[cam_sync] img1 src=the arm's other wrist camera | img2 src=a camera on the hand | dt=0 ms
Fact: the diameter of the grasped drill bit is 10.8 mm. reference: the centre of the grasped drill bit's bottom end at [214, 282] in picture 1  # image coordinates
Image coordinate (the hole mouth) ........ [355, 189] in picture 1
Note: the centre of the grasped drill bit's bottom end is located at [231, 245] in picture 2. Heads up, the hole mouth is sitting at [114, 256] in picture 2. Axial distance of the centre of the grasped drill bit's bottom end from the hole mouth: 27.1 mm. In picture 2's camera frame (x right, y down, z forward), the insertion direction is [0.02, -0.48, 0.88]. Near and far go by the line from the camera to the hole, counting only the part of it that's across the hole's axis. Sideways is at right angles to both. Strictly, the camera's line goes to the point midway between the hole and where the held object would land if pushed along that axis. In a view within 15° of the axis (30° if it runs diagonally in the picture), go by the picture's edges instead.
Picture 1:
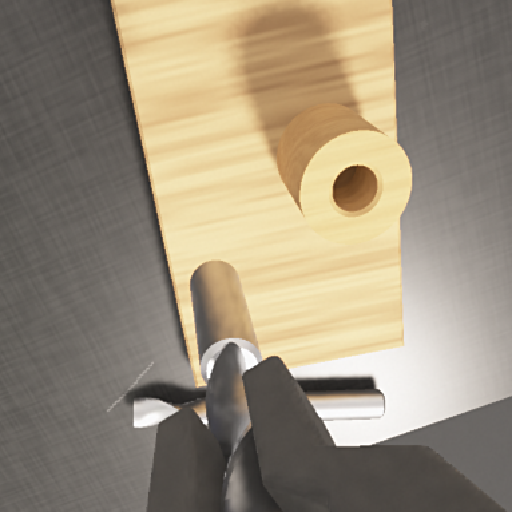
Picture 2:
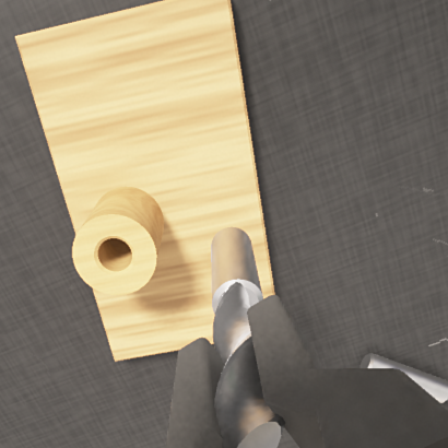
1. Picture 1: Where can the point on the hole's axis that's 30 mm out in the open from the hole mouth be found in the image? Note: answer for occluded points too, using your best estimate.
[391, 228]
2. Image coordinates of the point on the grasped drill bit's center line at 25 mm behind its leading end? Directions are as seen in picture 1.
[224, 332]
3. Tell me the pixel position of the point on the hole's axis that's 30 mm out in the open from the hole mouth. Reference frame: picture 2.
[99, 292]
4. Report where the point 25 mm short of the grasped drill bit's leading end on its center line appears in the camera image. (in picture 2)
[235, 279]
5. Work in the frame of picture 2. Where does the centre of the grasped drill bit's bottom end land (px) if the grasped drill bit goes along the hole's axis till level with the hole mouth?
[228, 218]
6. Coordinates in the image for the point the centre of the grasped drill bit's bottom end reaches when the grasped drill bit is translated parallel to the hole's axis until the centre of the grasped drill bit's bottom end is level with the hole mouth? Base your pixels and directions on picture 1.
[205, 241]
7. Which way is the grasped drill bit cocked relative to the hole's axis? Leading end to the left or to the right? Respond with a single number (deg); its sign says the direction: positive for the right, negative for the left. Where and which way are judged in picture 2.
0
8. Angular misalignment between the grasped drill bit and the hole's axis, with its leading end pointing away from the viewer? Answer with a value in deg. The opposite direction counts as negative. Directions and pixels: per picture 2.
0
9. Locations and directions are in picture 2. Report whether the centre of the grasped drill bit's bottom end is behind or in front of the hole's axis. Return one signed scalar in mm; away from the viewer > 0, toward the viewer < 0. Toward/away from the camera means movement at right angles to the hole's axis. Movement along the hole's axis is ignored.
-18.9
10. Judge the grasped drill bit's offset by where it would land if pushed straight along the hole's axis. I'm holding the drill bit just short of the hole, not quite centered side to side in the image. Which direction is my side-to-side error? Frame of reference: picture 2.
Rightward.
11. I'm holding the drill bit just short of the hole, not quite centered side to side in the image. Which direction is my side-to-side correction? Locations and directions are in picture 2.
Leftward.
